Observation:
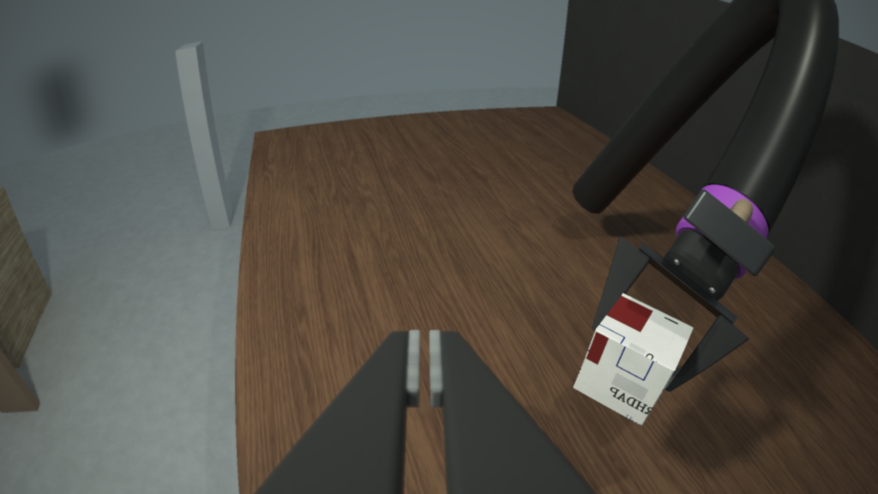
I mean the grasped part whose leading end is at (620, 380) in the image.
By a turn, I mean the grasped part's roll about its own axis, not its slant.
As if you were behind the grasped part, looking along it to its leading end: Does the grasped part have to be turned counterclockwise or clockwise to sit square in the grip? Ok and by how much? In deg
Counterclockwise, 13°
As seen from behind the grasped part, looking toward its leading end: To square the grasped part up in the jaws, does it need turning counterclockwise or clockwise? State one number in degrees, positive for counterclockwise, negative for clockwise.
13
